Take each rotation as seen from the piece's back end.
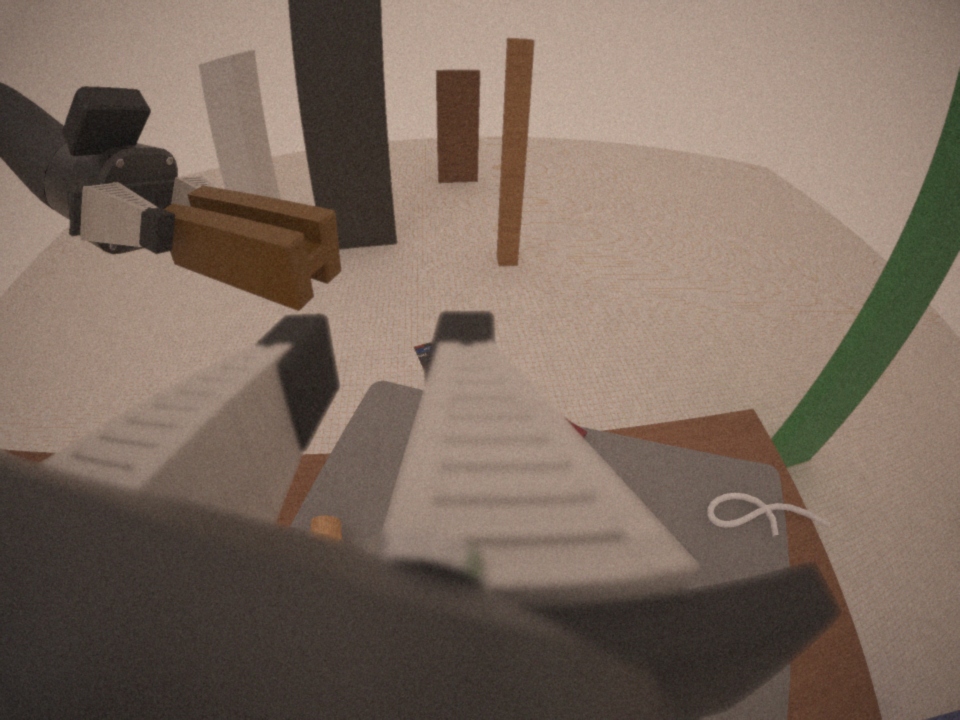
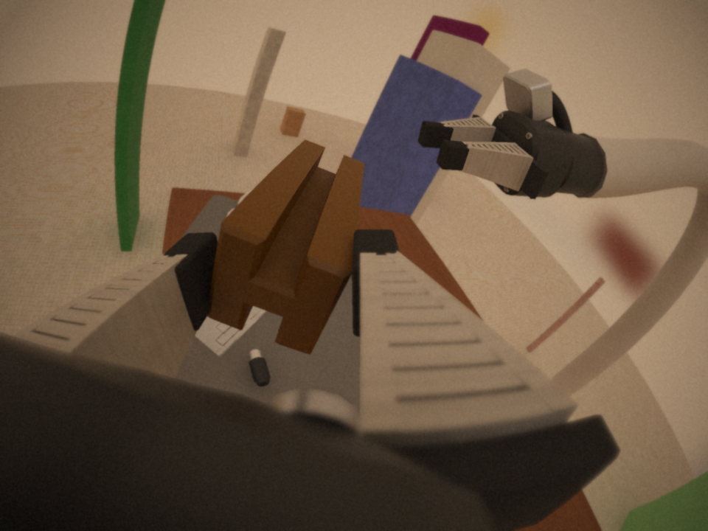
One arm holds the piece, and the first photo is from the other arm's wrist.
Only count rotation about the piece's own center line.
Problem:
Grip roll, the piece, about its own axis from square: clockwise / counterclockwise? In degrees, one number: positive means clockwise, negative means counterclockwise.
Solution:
23

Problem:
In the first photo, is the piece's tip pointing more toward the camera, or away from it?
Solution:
Toward
